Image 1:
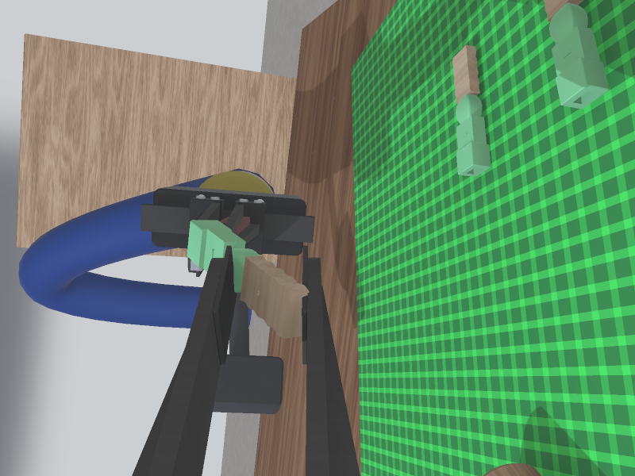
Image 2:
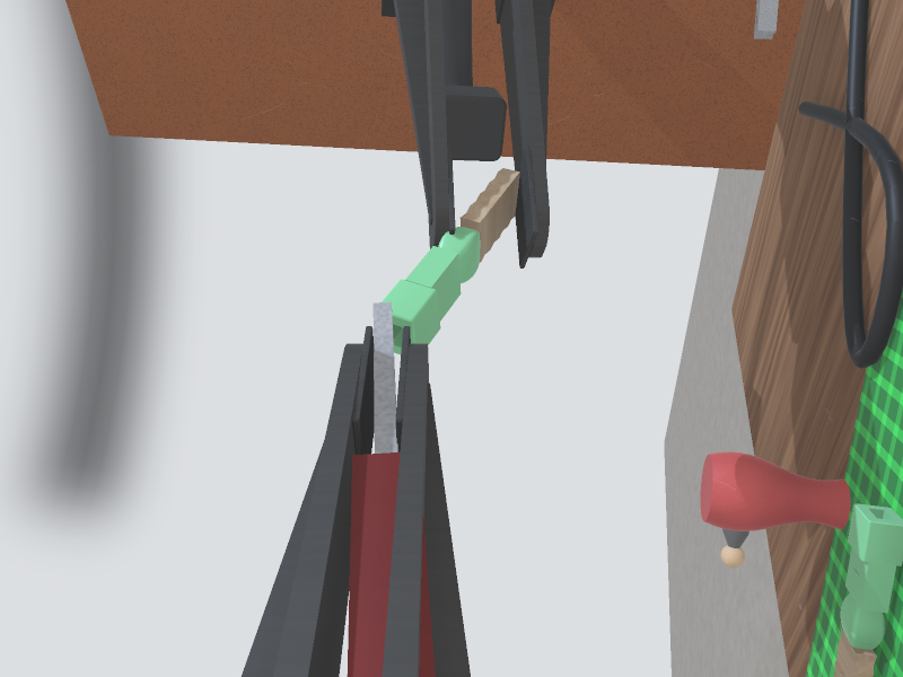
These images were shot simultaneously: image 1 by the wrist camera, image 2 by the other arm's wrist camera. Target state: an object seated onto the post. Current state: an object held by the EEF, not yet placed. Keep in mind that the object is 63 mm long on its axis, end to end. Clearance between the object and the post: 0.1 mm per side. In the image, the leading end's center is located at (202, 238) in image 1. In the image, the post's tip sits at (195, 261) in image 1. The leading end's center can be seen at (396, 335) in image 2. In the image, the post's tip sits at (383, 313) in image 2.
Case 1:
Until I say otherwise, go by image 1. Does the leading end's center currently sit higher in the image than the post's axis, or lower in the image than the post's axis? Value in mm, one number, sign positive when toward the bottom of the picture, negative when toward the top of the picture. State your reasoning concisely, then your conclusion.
Leading end at (202, 238), post at (195, 261)
Gap along the axis ≈ 3.5 mm
Pushed straight on, it lands at (204, 237)
Its miss has a component of 24.4 px toward the top of the picture
Scale that way ≈ 2.89 px/mm
Offset = 24.4 / 2.89 = 8.4 mm
Answer: -8.4
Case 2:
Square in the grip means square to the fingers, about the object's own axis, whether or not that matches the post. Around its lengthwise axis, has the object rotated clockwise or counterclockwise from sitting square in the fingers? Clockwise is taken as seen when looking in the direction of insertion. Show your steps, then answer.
Across its leading end, its midline runs from (200, 256) to (204, 219)
Square in the fingers, that would run from (204, 256) to (201, 220)
So it's rolled about 10° clockwise
Answer: clockwise
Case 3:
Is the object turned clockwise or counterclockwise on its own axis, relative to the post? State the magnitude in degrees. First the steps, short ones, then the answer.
Across its leading end, its midline runs from (200, 256) to (204, 219)
Matched to the post, that would run from (201, 256) to (204, 219)
So it's rolled about 2° clockwise
Answer: clockwise, 2°
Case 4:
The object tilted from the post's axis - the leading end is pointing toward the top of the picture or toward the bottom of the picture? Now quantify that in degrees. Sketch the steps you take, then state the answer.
Leading end at (202, 238)
50 mm back along its center line: (271, 294)
If it were straight, that would be at (160, 263)
The difference has a component of 38.0 px toward the bottom of the picture
At about 3.91 px/mm, that's 38.0 / 3.91 = 9.7 mm
Its tail end leans asin(9.7 / 50) = 11° that way, so its leading end points toward the top of the picture
Answer: up, 11°
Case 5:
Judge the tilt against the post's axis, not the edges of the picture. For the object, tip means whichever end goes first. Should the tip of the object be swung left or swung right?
It should be swung right.
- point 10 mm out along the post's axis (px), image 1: (189, 266)
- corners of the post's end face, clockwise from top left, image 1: (192, 253), (200, 253), (199, 269), (191, 268)
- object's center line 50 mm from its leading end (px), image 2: (491, 214)
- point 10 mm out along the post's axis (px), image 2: (382, 288)
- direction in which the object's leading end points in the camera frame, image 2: [-0.46, 0.65, -0.61]
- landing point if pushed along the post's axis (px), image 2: (396, 344)
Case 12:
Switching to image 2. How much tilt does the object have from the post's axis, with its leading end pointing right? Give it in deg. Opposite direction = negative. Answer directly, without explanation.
-32
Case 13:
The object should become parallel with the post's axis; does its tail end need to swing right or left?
left
